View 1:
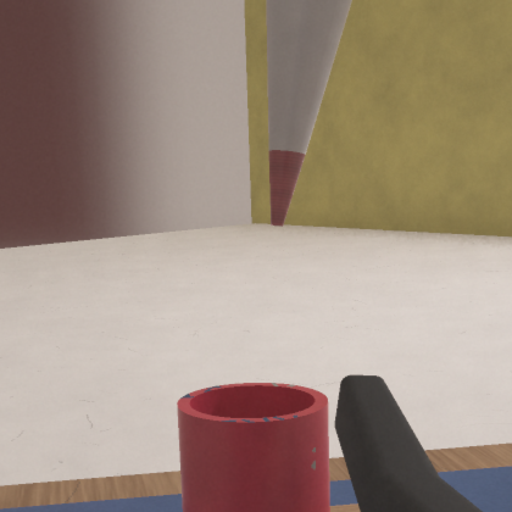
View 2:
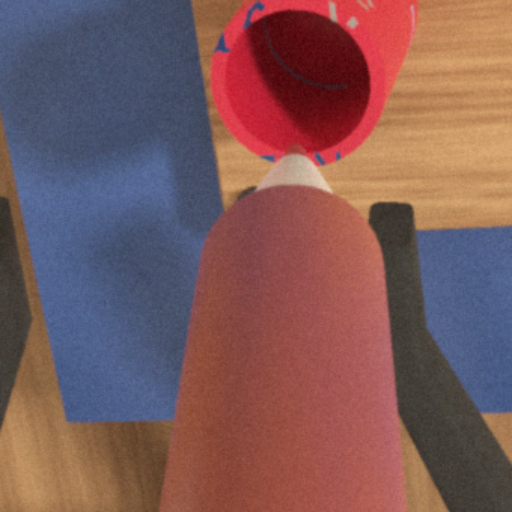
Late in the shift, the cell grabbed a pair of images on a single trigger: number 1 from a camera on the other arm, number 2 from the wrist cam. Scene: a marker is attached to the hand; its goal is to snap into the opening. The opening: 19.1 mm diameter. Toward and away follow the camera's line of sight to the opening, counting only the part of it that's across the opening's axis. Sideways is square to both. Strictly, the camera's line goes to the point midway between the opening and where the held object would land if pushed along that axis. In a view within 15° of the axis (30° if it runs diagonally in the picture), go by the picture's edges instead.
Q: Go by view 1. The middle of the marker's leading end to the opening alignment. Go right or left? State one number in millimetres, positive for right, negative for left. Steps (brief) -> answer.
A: Leading end at [276, 225], opening at [251, 400]
Gap along the axis ≈ 26.4 mm
Pushed straight in, it lands at [281, 397]
Its miss has a component of 30.1 px right
Scale that way ≈ 6.55 px/mm
Offset = 30.1 / 6.55 = 4.6 mm
=> -4.6

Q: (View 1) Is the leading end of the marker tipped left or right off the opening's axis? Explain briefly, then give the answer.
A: Leading end at [276, 225]
20 mm back along its center line: [295, 89]
If it were straight, that would be at [272, 86]
The difference has a component of 23.4 px right
At about 6.99 px/mm, that's 23.4 / 6.99 = 3.3 mm
Its tail end leans asin(3.3 / 20) = 9° that way, so its leading end points left
=> left

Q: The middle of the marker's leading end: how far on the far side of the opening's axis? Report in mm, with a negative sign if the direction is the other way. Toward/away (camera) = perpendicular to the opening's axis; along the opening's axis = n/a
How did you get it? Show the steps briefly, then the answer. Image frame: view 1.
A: View 1: leading end at [276, 225], opening at [251, 400]
View 2: leading end at [295, 151], opening at [297, 83]
Let g be the gap along the axis, d the offset away from view 1's camera, and s the offset to the right in view 1
s ≈ 4.6 mm
In view 1 it looks 25.9 mm out along the axis: 0.96 g + 0.26 d = 25.9
In view 2 it looks 6.8 mm out along the axis: 0.38 g - 0.86 d - 0.35 s = 6.8
Solving: g = 26.5 mm, d = 1.9 mm
=> 1.9

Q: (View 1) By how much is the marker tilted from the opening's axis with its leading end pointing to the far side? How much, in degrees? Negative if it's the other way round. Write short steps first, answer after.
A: If it were straight, the marker would be seen about 86° from end-on
It's seen about 93° from end-on
Its tail end leans 93 - 86 = 7° to the far side, so its leading end points to the near side
=> -7

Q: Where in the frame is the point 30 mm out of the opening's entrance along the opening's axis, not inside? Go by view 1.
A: [244, 203]

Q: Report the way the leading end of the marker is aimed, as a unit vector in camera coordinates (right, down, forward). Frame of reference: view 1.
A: [-0.12, 0.99, 0.11]

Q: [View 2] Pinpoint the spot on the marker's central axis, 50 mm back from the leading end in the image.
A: [290, 299]

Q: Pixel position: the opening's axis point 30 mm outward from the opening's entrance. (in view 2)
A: [249, 171]

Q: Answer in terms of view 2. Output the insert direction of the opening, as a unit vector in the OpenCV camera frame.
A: [0.22, -0.55, 0.80]

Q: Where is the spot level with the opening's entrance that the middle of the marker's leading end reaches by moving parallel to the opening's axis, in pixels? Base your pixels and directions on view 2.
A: [333, 74]

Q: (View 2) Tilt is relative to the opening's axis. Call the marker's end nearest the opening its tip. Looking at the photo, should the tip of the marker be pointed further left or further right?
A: It should be pointed further right.

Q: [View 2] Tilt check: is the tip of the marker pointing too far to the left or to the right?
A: left
